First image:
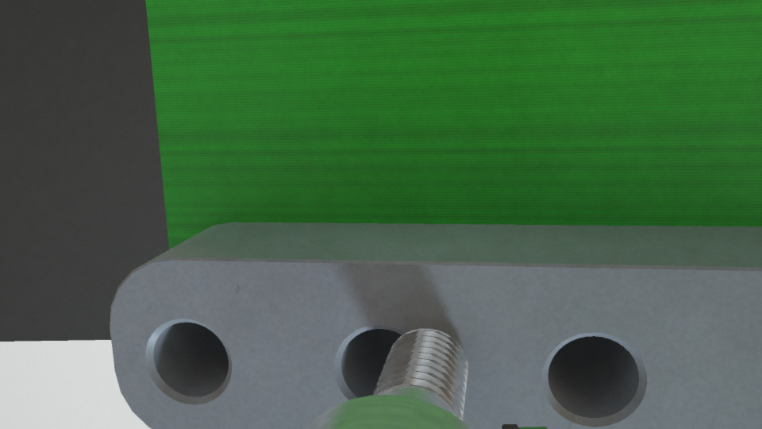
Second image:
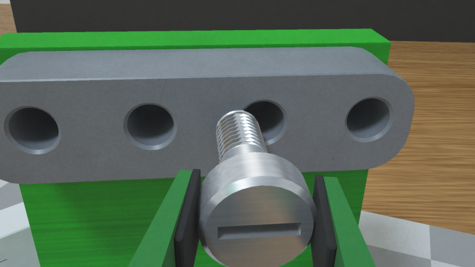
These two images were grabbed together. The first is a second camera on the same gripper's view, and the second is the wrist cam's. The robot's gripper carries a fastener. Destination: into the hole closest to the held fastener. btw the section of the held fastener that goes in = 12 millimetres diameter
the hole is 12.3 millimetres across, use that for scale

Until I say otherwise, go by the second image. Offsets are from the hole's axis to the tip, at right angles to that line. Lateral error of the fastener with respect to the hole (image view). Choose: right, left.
Left
